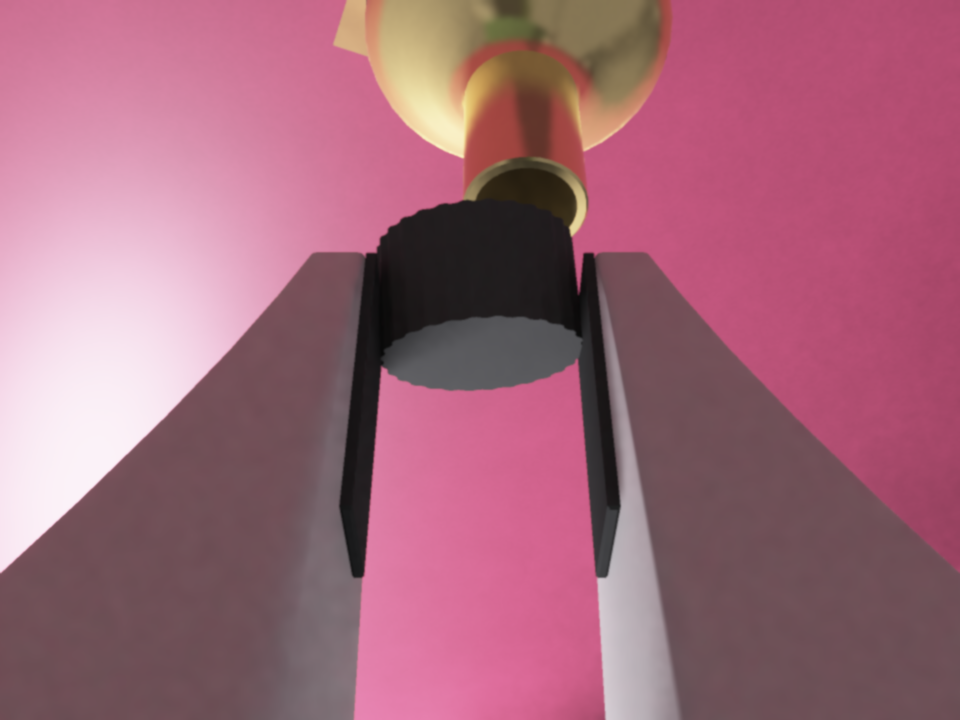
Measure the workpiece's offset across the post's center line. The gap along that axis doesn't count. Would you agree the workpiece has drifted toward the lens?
Yes
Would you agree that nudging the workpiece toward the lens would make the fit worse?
Yes
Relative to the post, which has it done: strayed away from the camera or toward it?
toward
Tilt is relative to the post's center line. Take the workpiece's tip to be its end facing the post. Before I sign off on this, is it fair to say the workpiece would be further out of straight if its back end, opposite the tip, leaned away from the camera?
Yes
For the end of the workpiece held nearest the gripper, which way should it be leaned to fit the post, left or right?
left
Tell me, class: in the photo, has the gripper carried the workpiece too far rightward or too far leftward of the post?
It has carried it too far leftward.
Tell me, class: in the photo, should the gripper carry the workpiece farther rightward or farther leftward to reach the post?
It should carry it farther rightward.
